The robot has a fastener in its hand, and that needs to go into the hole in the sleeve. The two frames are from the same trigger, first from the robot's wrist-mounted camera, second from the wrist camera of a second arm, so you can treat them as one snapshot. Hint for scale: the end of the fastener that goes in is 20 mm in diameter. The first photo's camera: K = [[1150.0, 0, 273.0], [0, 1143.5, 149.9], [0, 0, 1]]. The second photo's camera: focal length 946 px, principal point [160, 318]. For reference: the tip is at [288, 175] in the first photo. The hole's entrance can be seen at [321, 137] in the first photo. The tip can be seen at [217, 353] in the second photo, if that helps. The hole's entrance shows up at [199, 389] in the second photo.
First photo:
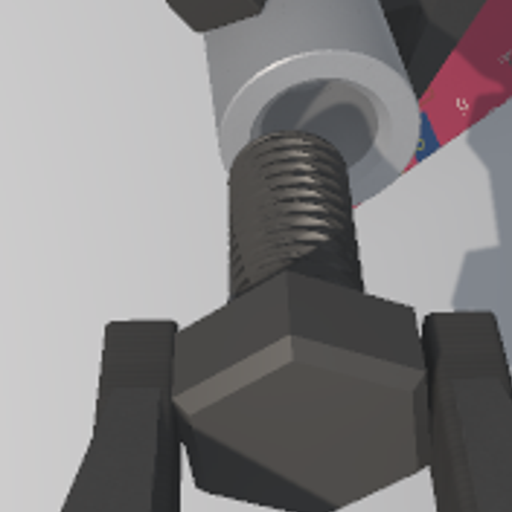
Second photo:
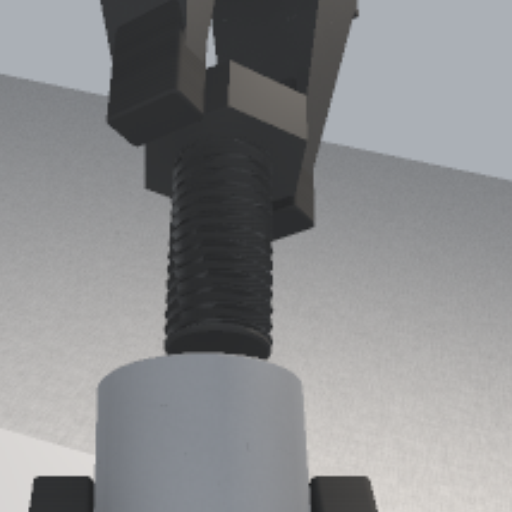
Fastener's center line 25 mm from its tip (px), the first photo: [295, 281]
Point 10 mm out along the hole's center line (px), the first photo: [330, 174]
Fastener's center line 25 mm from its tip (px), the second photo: [220, 235]
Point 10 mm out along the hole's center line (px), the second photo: [198, 335]
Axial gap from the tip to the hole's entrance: 0.9 cm
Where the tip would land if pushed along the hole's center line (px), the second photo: [218, 400]
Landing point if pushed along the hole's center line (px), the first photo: [281, 143]
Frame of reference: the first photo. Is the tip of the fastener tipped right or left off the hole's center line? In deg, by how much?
5 degrees right
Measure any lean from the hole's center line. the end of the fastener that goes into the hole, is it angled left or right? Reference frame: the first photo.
right
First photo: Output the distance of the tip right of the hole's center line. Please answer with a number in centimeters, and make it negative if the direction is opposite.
-0.7
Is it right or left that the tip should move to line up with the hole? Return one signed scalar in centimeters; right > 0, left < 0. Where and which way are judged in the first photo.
0.7
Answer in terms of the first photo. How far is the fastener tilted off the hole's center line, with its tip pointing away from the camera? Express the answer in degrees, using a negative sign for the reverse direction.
1
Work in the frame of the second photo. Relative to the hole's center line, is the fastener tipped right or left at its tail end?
Right
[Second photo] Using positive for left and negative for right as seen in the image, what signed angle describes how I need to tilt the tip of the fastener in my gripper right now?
-3°
